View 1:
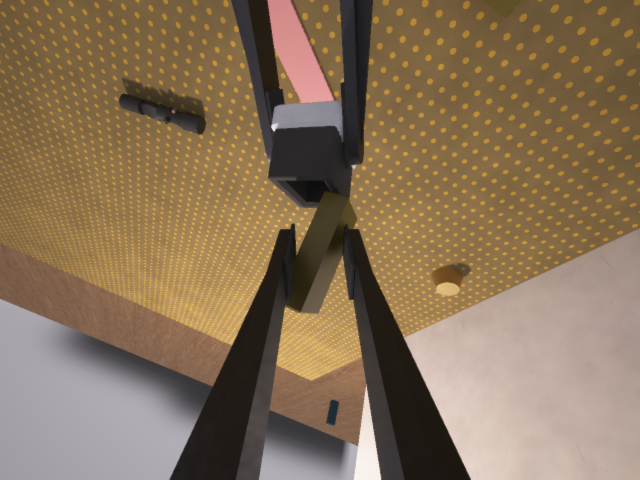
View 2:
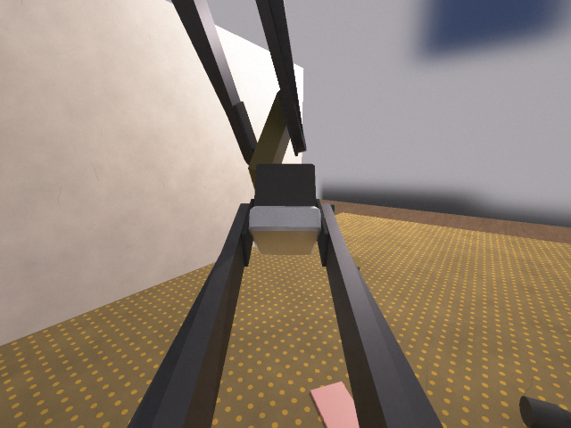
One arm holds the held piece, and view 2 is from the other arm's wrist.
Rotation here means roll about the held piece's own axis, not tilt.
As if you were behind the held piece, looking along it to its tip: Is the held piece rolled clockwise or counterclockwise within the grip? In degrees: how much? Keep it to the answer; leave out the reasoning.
16° counterclockwise
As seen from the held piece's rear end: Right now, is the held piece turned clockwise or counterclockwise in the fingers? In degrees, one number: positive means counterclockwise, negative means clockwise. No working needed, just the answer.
16
